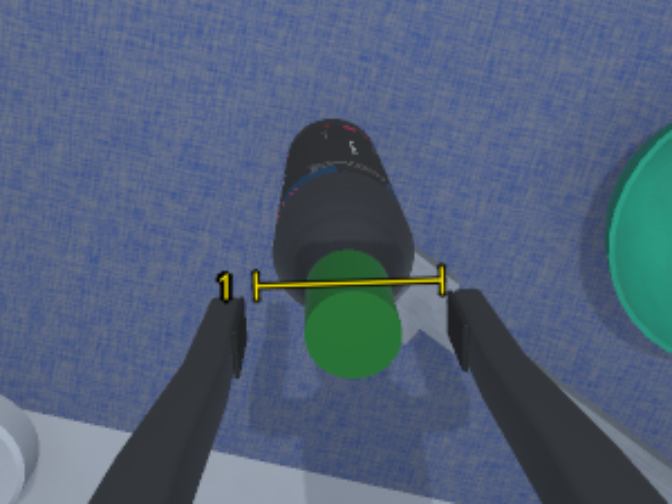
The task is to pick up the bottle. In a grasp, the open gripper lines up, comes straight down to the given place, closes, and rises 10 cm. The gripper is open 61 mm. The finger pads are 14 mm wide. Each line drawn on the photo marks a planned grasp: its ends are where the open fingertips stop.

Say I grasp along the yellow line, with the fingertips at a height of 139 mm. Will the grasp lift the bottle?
Yes
